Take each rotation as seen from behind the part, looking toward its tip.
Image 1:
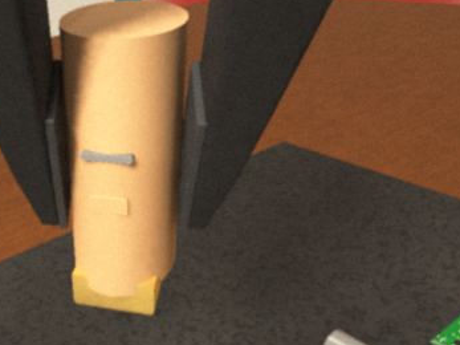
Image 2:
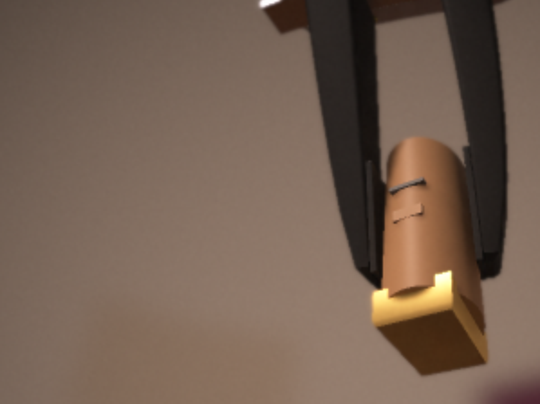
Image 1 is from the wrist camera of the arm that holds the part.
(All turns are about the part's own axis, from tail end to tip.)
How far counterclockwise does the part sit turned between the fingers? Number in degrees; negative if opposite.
-12

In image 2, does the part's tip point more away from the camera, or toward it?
Toward
